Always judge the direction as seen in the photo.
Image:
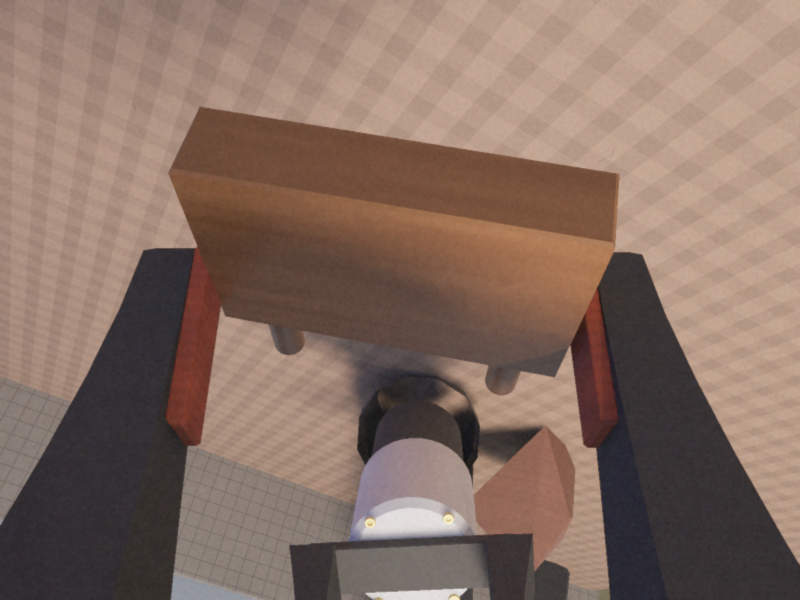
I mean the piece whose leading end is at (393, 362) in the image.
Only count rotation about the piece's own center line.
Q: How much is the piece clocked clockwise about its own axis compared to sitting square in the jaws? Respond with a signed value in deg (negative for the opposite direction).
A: 11
